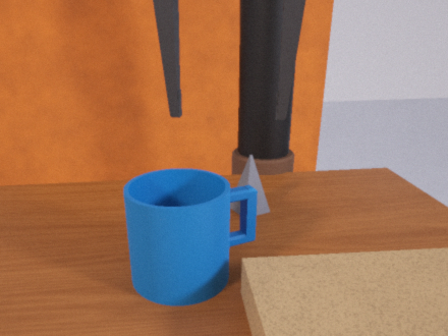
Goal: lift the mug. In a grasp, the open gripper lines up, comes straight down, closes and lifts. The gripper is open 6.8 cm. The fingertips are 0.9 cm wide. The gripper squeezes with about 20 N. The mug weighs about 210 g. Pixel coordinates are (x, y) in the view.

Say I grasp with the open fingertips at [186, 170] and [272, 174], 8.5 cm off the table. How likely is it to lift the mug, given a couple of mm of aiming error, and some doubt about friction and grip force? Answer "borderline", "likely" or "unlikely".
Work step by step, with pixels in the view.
Way in: clear.
Between the pads: nothing. They close 0.5 cm short of it.
Answer: unlikely
